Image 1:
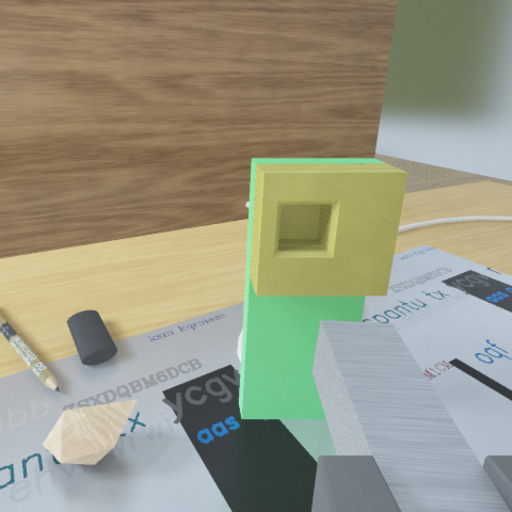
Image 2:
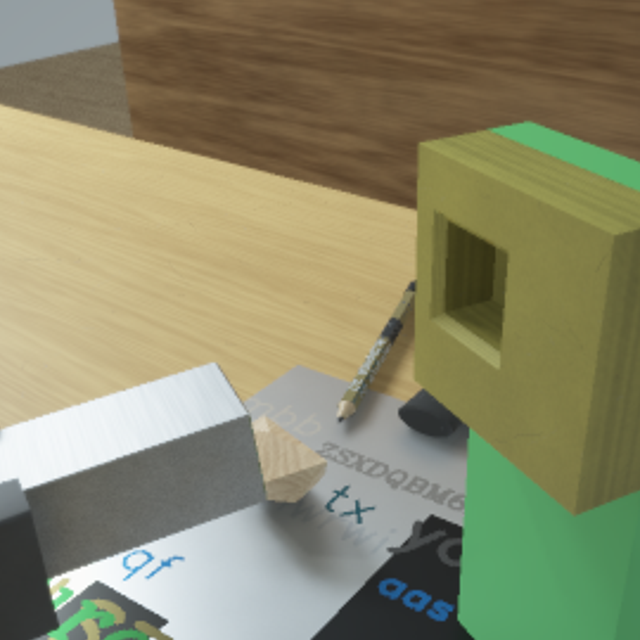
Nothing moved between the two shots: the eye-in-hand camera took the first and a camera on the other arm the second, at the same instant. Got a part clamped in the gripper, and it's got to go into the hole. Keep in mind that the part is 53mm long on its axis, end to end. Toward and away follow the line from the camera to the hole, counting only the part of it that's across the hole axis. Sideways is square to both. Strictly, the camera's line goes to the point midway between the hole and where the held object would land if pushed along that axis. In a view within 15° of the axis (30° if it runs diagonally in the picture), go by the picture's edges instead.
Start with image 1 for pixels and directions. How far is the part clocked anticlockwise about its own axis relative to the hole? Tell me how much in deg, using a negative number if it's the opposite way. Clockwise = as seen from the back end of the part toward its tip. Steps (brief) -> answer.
Across its tip, its midline runs from (317, 345) to (383, 348)
Matched to the hole, that would run from (317, 345) to (383, 348)
So it's rolled about 0°
So: 0

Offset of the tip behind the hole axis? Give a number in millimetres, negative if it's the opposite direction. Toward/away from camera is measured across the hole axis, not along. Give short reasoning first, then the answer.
Image 1: tip at (350, 347), hole at (306, 229)
Image 2: tip at (242, 429), hole at (465, 288)
Let g be the gap along the axis, d the offset away from image 1's camera, and s the offset to the right in image 1
s ≈ -10.5 mm
In image 1 it looks 32.7 mm out along the axis: 0.48 g + 0.88 d + 0.06 s = 32.7
In image 2 it looks 44.0 mm out along the axis: 0.85 g - 0.06 d - 0.52 s = 44.0
Solving: g = 46.2 mm, d = 12.7 mm
So: 12.7

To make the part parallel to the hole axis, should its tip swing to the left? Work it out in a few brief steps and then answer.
Tip at (350, 347)
30 mm back along its center line: (398, 455)
If it were straight, that would be at (412, 446)
The difference has a component of 17.4 px to the left
At about 4.88 px/mm, that's 17.4 / 4.88 = 3.6 mm
Its back end leans asin(3.6 / 30) = 7° that way, so its tip points to the right
So: yes

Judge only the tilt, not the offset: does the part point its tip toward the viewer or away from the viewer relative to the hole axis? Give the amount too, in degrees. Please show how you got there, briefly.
If it were straight, the part would be seen about 44° from end-on
It's seen about 47° from end-on
Its back end leans 47 - 44 = 3° away from the viewer, so its tip points toward the viewer
So: 3° toward

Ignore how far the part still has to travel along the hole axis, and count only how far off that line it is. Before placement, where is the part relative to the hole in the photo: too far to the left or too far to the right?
It's too far to the left.

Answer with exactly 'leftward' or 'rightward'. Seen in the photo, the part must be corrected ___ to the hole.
rightward
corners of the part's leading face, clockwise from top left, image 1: (321, 320), (389, 323), (376, 372), (313, 369)
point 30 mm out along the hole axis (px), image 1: (336, 266)
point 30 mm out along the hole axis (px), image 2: (322, 326)
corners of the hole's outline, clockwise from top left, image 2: (438, 221), (501, 257), (493, 356), (435, 315)
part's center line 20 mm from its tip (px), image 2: (133, 466)
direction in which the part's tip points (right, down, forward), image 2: [0.91, -0.31, 0.26]
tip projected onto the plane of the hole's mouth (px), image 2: (459, 364)
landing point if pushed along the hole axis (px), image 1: (300, 268)
